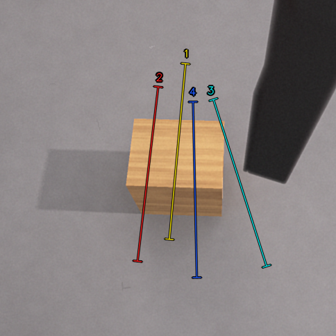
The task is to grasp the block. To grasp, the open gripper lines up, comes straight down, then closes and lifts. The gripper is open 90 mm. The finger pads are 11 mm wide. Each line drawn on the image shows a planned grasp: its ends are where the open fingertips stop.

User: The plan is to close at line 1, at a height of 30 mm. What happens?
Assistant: It's held firmly, and lifts cleanly.
